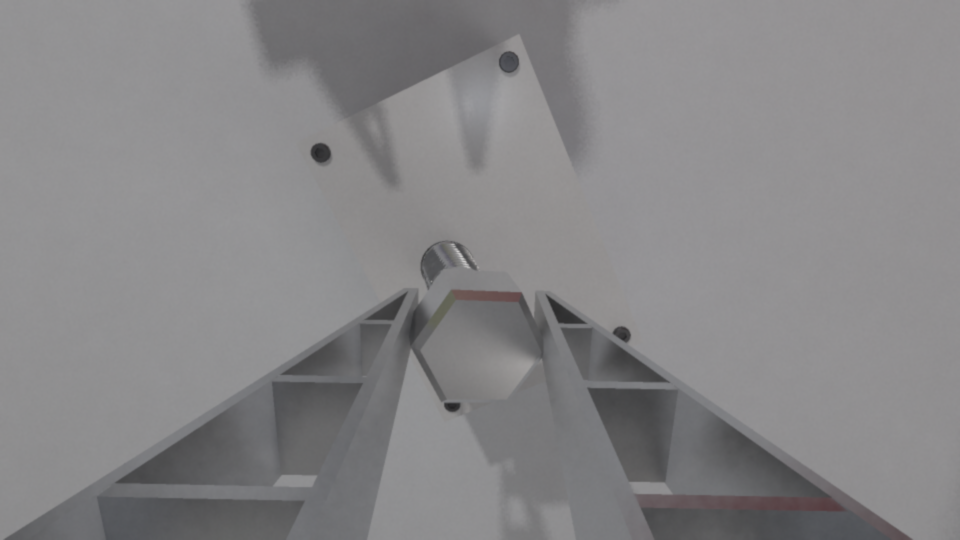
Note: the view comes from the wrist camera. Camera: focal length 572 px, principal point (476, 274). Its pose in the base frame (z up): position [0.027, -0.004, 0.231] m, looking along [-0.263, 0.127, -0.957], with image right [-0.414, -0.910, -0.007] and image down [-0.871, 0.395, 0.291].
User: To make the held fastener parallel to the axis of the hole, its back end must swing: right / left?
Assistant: Left

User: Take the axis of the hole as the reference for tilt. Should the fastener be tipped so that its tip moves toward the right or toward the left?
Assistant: Its tip should move toward the right.
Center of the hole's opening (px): (447, 267)
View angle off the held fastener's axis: 18 degrees
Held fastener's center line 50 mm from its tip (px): (472, 328)
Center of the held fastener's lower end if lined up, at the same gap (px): (447, 268)
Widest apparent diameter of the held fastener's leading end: 47 px
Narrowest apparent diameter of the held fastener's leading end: 45 px

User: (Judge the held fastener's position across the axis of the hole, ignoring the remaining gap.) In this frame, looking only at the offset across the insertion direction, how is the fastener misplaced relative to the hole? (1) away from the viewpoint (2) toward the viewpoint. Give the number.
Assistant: 2

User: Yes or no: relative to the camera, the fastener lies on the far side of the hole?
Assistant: No

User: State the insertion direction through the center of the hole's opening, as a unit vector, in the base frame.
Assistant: [0.00, 0.00, -1.00]

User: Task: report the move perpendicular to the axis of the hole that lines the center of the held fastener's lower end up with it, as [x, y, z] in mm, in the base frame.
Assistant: [-0.9, 0.4, 0.0]

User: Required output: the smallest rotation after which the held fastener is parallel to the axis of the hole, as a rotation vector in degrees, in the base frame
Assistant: [-9, 4, 0]
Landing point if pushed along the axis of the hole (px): (447, 264)
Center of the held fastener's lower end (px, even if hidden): (447, 265)

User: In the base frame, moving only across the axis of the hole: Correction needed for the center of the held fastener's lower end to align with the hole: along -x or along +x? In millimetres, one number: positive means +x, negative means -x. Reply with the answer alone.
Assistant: -0.9
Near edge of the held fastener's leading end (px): (451, 242)
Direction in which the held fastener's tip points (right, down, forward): [-0.16, -0.29, 0.94]
